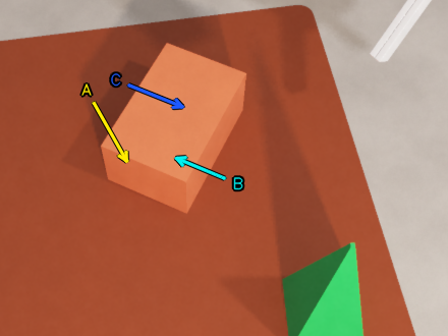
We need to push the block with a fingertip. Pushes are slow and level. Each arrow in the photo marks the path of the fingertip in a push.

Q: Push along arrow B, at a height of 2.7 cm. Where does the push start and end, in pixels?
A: From (224, 178) to (176, 158)

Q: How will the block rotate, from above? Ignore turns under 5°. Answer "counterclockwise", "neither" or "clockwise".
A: clockwise
